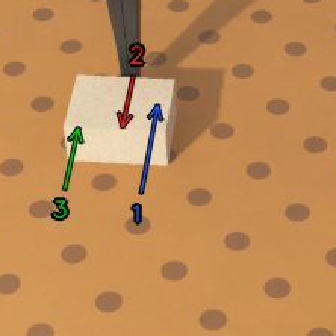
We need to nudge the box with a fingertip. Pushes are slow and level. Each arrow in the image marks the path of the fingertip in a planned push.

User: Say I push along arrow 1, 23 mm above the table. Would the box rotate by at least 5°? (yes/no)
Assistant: yes
